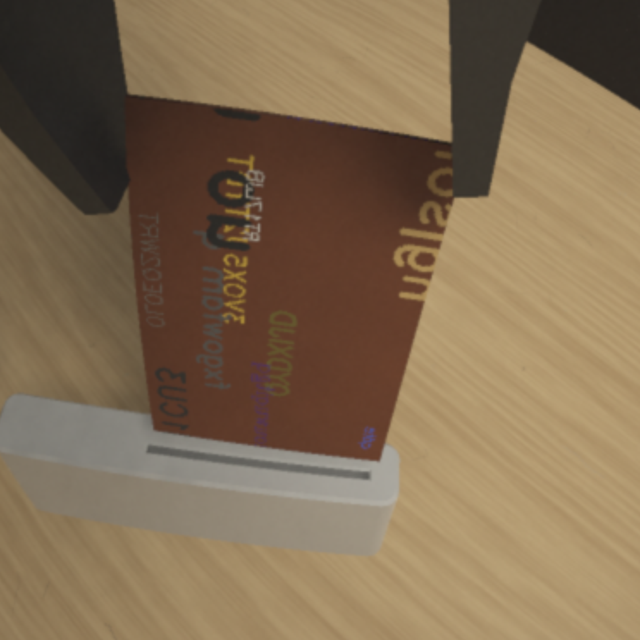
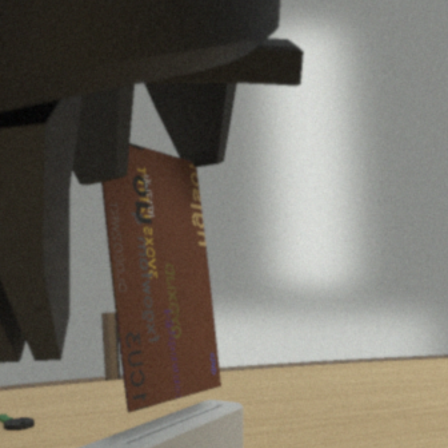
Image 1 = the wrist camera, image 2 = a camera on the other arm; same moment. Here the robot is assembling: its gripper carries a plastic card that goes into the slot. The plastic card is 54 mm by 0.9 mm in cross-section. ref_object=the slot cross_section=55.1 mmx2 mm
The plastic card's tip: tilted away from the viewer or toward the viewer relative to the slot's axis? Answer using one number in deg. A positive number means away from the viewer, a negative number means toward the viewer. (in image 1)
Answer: -5.9
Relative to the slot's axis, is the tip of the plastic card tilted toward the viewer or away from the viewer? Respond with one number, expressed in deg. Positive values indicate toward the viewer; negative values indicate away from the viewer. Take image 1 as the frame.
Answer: 5.9
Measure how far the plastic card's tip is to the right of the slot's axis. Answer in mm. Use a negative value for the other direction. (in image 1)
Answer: 2
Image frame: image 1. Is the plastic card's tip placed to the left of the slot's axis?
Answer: No
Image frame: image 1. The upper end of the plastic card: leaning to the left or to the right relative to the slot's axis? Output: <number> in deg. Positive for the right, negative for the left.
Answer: 2.7
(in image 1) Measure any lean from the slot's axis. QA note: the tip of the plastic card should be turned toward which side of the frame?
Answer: Right
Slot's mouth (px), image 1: (256, 462)
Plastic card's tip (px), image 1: (266, 446)
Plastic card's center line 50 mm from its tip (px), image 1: (276, 290)
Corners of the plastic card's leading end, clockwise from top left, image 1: (160, 429), (374, 458), (374, 461), (159, 432)
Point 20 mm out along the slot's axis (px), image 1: (253, 420)
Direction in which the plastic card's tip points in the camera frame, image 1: [-0.24, 0.72, 0.65]
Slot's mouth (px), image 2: (177, 421)
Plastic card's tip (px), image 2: (179, 398)
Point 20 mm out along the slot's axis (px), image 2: (175, 362)
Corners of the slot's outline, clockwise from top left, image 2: (123, 441), (216, 404), (221, 405), (128, 442)
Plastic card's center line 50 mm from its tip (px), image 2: (163, 250)
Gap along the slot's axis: 8 mm
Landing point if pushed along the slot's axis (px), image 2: (180, 419)
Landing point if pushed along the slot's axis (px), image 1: (266, 461)
